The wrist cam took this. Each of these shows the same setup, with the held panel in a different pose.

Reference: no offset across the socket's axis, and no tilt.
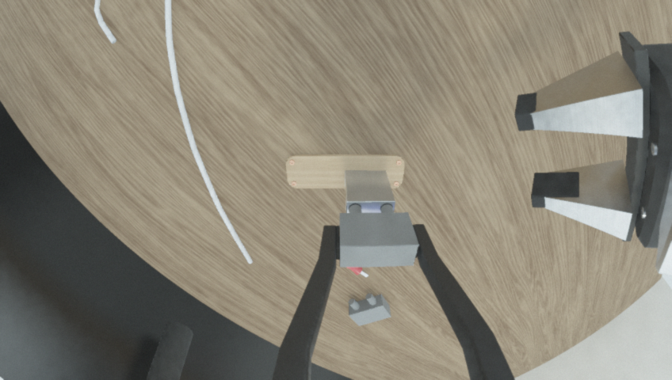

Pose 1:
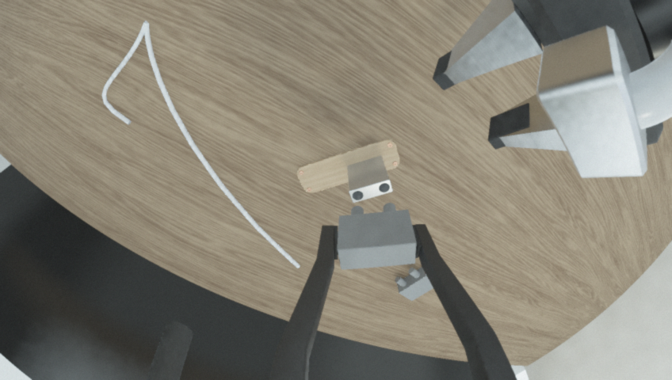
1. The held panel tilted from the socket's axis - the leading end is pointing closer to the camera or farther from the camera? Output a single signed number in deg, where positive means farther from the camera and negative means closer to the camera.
0
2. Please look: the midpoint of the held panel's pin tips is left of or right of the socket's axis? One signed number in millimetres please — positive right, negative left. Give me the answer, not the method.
-0.7
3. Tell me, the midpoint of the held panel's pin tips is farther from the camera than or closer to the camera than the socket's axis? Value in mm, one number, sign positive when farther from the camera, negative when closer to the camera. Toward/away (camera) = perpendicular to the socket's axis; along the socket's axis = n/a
-7.1
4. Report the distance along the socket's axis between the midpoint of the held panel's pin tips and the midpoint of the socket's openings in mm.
32.4 mm

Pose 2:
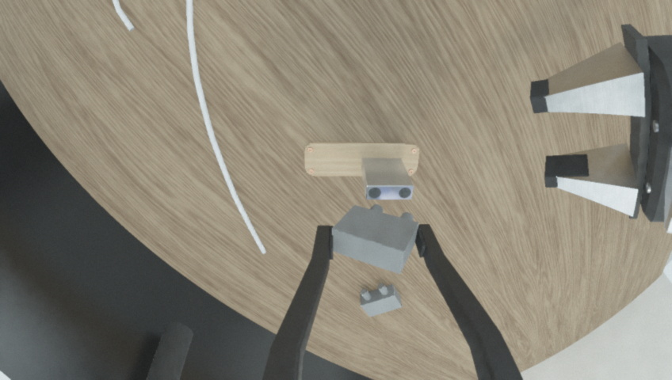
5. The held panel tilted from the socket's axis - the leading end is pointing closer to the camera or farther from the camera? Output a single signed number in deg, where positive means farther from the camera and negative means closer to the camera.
14
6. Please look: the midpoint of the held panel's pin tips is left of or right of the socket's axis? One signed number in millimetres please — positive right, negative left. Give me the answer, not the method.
-2.2
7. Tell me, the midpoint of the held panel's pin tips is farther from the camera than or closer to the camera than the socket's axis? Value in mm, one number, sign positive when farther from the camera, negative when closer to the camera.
7.8
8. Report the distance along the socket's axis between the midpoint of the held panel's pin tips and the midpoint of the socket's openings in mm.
13.4 mm
